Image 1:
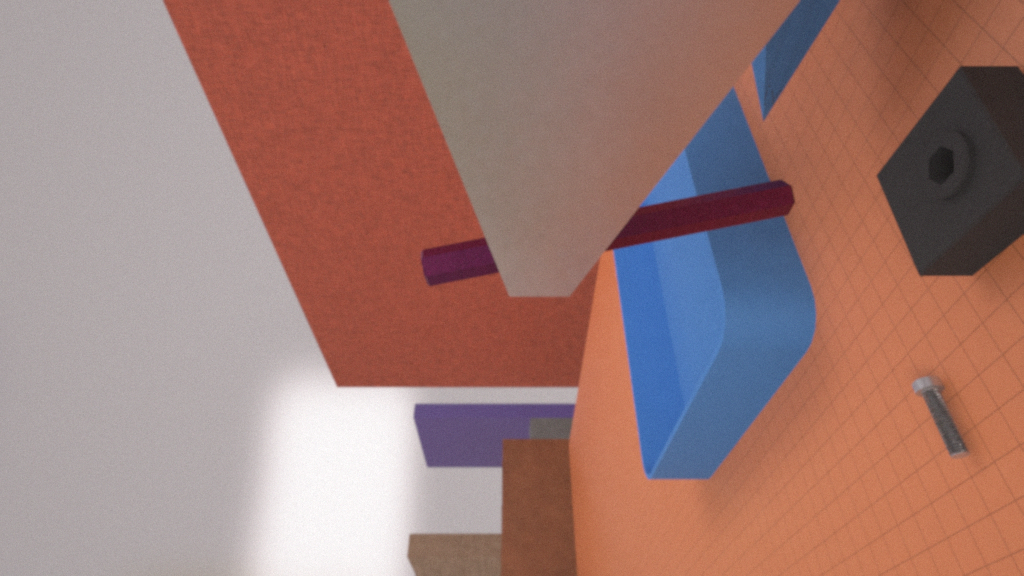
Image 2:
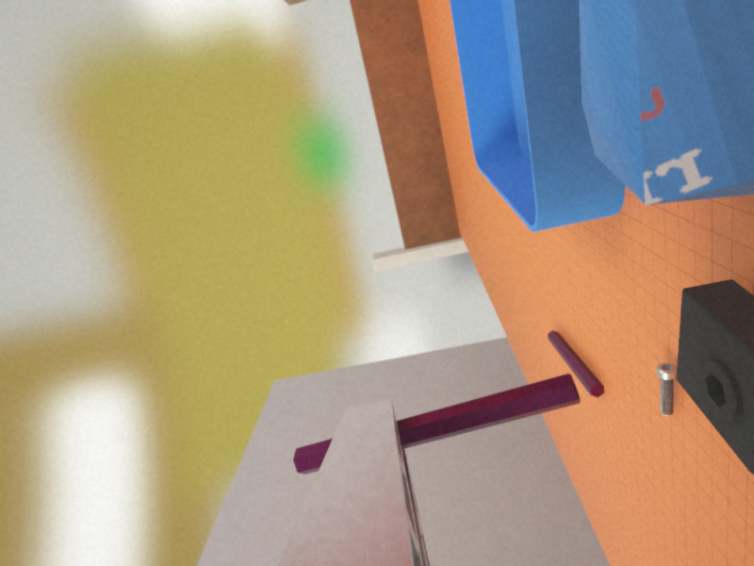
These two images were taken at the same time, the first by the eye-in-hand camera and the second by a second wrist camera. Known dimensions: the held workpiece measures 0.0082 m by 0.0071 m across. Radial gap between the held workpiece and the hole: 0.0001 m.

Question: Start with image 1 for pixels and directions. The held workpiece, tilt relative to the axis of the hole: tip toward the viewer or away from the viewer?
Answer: away
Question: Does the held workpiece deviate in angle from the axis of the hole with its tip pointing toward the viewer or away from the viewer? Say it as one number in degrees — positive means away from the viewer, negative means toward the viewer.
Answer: 4
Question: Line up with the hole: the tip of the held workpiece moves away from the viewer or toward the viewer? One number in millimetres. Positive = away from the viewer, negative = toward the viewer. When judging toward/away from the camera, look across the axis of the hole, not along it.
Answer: -6.4
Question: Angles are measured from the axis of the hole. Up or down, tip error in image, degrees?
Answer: Up 11°
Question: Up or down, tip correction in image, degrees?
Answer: Down 11°
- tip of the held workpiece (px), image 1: (786, 196)
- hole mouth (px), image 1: (940, 165)
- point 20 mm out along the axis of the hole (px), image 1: (845, 165)
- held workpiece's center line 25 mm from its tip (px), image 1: (678, 218)
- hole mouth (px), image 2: (715, 390)
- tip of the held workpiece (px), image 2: (576, 387)
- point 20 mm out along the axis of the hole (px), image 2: (627, 404)
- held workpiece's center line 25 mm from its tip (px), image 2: (482, 412)
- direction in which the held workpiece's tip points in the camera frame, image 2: [0.91, -0.32, -0.26]
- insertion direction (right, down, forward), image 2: [0.97, -0.20, -0.11]
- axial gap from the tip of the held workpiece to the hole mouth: 29.0 mm
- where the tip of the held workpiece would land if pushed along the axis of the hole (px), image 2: (693, 367)
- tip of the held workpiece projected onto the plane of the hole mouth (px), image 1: (916, 196)
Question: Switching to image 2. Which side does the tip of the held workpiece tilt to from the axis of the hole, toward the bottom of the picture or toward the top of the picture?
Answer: up
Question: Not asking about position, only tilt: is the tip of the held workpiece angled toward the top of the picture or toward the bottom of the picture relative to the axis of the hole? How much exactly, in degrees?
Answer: 5° up
